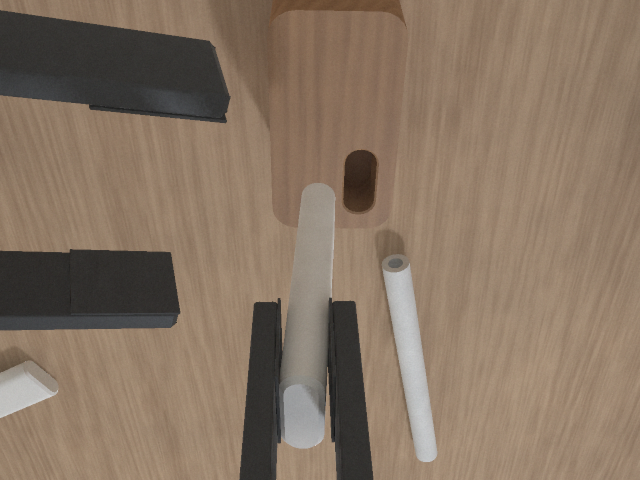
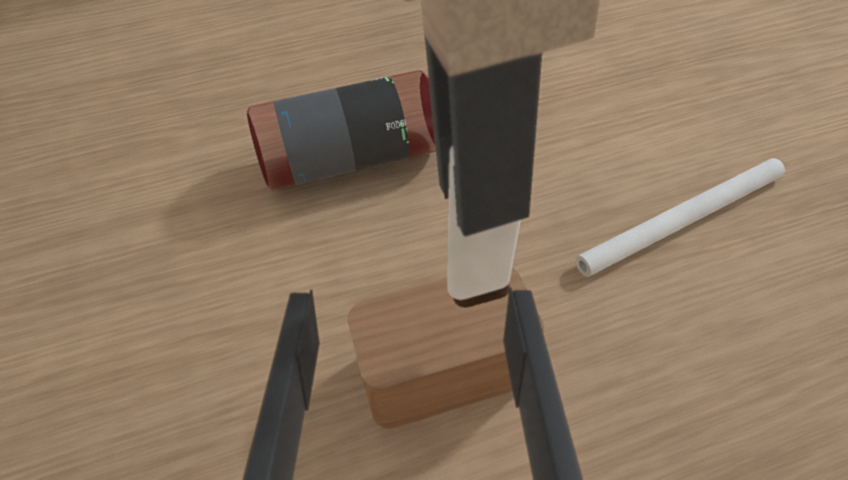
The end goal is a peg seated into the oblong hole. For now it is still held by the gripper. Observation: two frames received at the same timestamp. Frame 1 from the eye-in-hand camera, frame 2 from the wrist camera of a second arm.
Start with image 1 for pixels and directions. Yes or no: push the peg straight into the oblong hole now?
No. Swing the peg's tail end 3° to the right, pivoting on its tip. Move the peg 13 mm to the right and 8 mm further from the camera. Then guide it straight in.
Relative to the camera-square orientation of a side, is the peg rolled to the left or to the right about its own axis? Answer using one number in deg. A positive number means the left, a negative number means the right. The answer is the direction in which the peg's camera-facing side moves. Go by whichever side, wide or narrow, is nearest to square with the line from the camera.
+4
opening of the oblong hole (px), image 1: [359, 182]
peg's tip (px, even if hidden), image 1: [318, 214]
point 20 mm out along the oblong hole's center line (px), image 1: [362, 219]
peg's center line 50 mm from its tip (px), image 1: [307, 343]
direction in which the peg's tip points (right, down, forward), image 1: [0.05, -0.61, 0.79]
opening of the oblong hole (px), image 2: [481, 292]
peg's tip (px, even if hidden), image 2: [478, 284]
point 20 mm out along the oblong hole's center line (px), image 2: [483, 263]
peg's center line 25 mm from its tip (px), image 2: [482, 244]
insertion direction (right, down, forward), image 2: [0.03, 0.62, 0.78]
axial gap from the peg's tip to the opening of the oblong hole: 28 mm
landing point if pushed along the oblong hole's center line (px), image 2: [475, 323]
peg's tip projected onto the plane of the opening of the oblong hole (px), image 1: [318, 163]
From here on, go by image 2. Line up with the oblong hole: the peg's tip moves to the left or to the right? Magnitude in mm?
right, 1 mm
